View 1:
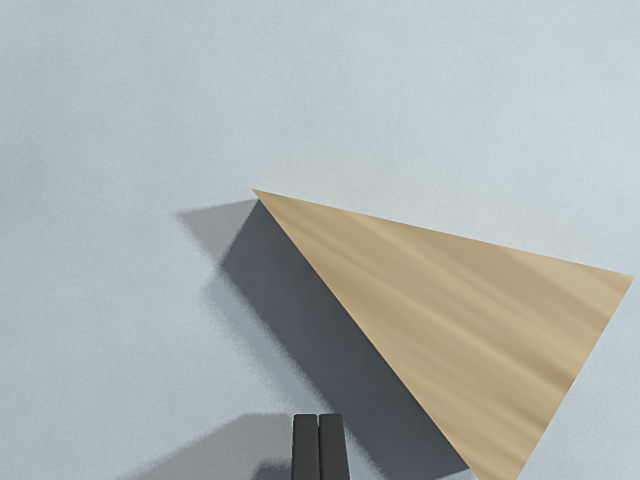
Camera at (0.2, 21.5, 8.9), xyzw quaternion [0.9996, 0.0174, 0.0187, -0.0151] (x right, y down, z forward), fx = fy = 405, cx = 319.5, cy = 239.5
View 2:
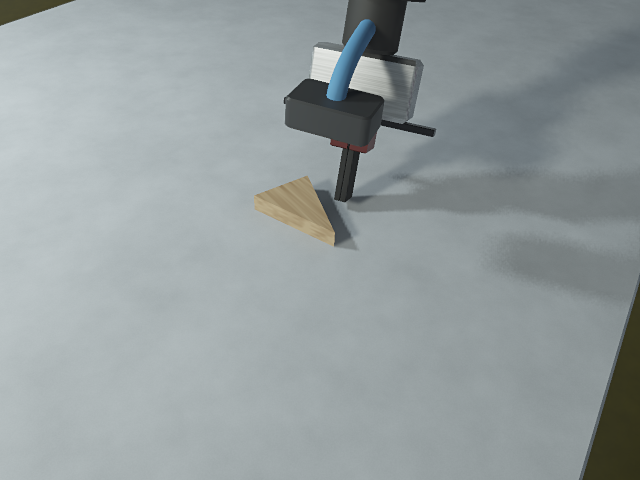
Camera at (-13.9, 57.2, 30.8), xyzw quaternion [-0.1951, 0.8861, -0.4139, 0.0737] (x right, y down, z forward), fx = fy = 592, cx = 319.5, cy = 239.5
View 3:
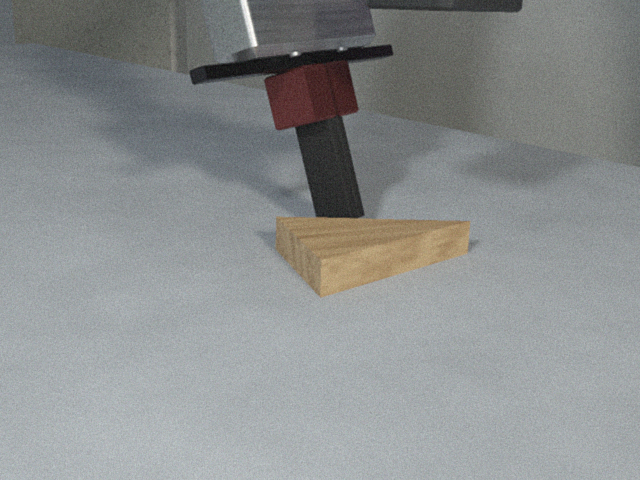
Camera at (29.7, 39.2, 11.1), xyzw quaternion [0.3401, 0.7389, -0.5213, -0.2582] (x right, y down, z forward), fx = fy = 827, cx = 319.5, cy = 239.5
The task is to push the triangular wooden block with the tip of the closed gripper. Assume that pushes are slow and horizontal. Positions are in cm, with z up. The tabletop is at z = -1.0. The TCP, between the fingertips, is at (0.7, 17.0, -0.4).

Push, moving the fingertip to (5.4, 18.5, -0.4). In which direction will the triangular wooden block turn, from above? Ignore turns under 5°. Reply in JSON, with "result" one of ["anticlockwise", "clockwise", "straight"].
{"result": "anticlockwise"}
